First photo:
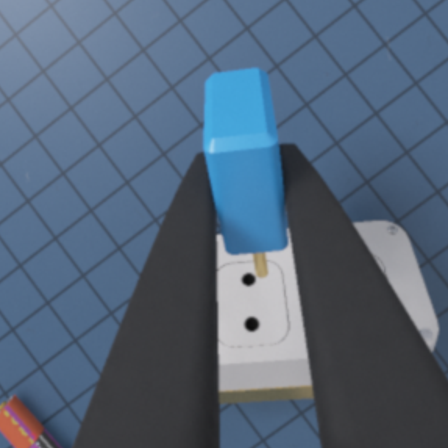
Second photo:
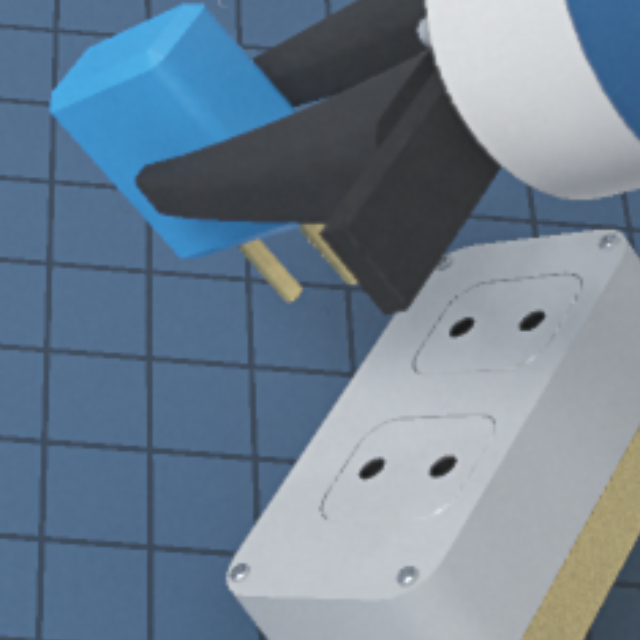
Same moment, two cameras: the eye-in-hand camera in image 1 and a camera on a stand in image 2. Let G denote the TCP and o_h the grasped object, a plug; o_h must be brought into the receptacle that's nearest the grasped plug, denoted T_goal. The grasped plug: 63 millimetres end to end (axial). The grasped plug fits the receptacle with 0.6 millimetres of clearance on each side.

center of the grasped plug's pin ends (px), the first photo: (260, 250)
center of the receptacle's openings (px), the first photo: (250, 301)
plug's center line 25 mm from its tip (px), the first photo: (252, 198)
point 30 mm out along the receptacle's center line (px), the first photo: (242, 260)
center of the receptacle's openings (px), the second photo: (406, 467)
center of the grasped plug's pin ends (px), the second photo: (325, 287)
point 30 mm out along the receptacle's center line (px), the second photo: (326, 356)
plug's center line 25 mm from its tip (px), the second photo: (244, 194)
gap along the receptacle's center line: 41.4 mm
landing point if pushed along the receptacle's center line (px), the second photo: (437, 442)
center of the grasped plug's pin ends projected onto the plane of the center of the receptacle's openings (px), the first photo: (268, 309)
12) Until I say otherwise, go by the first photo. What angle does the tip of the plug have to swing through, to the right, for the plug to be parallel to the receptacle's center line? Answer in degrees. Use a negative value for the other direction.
0
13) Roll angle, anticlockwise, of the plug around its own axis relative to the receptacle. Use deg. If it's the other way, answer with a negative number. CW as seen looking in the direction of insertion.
0
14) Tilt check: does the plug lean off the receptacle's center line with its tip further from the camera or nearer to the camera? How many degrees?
7° nearer
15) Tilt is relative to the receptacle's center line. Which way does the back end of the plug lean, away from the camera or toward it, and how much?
Away from the camera, 7 degrees.
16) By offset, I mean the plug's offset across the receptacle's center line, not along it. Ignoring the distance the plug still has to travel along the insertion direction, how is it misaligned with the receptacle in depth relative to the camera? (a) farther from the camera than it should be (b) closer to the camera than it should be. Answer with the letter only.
b
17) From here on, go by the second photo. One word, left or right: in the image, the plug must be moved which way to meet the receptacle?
left
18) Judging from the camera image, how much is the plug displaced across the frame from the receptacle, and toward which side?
7.8 mm toward the right
